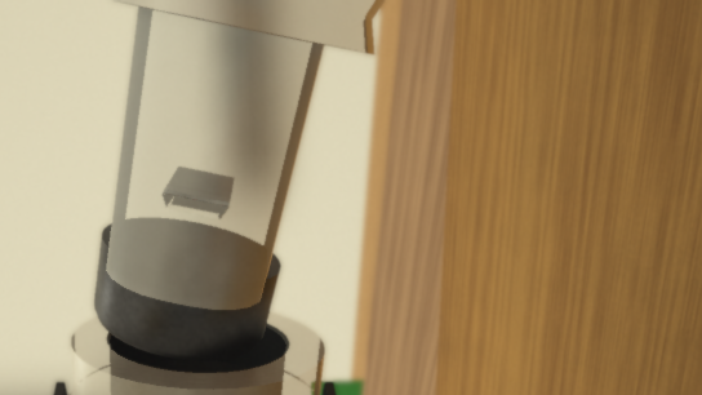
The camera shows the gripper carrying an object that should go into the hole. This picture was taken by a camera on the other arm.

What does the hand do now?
Swing the object's rear end 9° left and 6° farther from the camera, pivoting on its tip. Shift the object 3 mm right. Then slide it straight in.
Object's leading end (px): (178, 321)
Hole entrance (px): (198, 337)
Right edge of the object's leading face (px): (257, 334)
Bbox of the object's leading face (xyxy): [97, 288, 257, 361]
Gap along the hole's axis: 3 mm
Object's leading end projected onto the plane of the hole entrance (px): (178, 336)
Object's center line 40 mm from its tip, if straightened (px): (184, 39)
